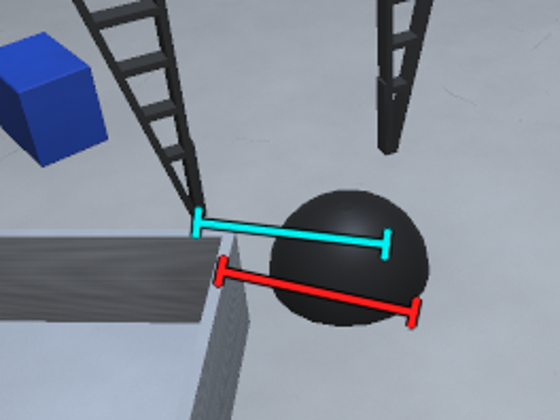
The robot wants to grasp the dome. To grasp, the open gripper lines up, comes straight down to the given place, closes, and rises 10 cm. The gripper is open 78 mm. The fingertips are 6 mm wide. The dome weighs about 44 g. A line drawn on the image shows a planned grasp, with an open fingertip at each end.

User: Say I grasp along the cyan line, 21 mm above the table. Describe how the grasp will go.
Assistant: A finger hits the dome on the way in.
